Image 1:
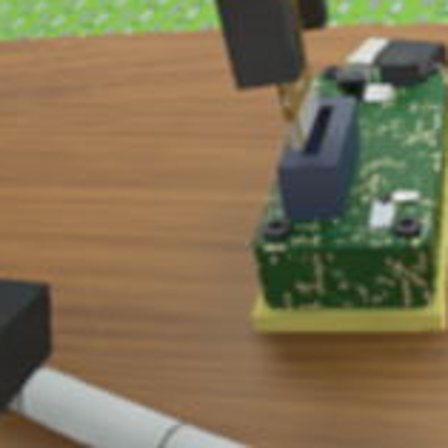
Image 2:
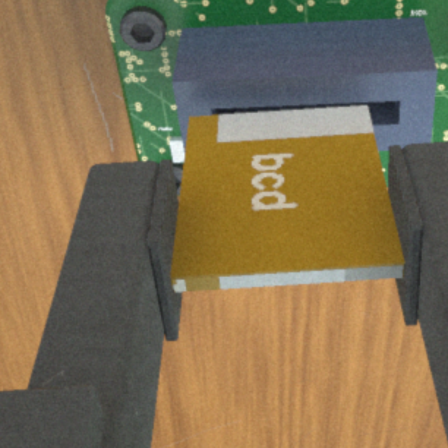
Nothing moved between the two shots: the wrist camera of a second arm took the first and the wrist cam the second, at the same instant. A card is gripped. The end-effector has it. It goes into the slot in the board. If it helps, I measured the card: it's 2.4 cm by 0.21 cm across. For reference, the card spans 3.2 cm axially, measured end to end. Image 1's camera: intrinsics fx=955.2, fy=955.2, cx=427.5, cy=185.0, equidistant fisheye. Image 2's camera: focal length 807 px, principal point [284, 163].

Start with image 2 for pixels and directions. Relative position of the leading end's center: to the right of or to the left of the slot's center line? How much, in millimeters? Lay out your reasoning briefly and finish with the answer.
Leading end at [278, 116], slot at [305, 116]
Gap along the axis ≈ 2.3 mm
Pushed straight in, it lands at [278, 106]
Its miss has a component of 26.9 px to the left
Scale that way ≈ 7.24 px/mm
Offset = 26.9 / 7.24 = 3.7 mm
Answer: left, 3.7 mm
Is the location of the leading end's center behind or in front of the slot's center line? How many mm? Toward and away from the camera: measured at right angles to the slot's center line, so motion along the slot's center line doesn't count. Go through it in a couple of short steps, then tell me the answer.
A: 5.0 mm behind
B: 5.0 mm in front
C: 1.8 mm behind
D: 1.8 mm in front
Image 2: leading end at [278, 116], slot at [305, 116]
Image 1: leading end at [306, 127], slot at [318, 129]
Let g be the gap along the axis, d the offset away from image 2's camera, and s the offset to the right in image 2
s ≈ -3.7 mm
In image 2 it looks -0.1 mm out along the axis: 0.61 g + 0.8 d + 0.02 s = -0.1
In image 1 it looks 0.7 mm out along the axis: 0.9 g - 0.1 d + 0.42 s = 0.7
Solving: g = 2.3 mm, d = -1.8 mm
Answer: D
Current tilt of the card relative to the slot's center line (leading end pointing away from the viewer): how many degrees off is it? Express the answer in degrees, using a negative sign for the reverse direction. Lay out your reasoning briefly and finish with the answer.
If it were straight, the card would be seen about 37° from end-on
It's seen about 31° from end-on
Its tail end leans 37 - 31 = 6° toward the viewer, so its leading end points away from the viewer
Answer: 6
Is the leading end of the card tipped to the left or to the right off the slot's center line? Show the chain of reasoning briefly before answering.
Leading end at [278, 116]
30 mm back along its center line: [287, 265]
If it were straight, that would be at [278, 287]
The difference has a component of 9.6 px to the right
At about 9.45 px/mm, that's 9.6 / 9.45 = 1.0 mm
Its tail end leans asin(1.0 / 30) = 2° that way, so its leading end points to the left
Answer: left
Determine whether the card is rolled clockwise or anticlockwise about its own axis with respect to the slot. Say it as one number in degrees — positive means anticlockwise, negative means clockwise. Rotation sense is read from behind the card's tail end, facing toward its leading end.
0
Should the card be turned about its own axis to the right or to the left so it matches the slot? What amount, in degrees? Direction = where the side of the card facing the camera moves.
0 deg
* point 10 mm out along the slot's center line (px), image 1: [313, 90]
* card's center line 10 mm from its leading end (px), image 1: [297, 88]
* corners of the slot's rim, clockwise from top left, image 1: [318, 106], [335, 105], [318, 155], [300, 156]
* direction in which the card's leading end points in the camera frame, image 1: [0.16, 0.88, 0.46]
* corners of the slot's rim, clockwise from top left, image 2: [210, 108], [400, 100], [399, 124], [214, 132]
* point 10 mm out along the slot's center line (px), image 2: [307, 163]
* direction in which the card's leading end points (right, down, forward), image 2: [-0.04, -0.57, 0.82]
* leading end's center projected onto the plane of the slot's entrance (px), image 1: [307, 136]
